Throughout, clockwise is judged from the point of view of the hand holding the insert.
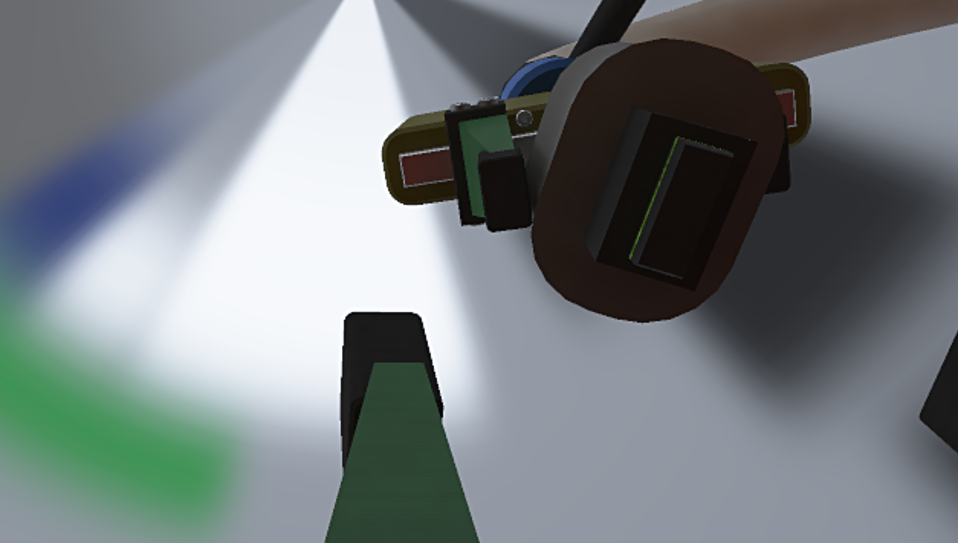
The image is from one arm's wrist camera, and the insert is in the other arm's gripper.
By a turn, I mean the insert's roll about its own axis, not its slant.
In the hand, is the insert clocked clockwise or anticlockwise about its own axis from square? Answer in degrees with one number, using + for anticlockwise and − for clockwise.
26
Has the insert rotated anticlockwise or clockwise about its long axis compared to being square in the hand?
anticlockwise
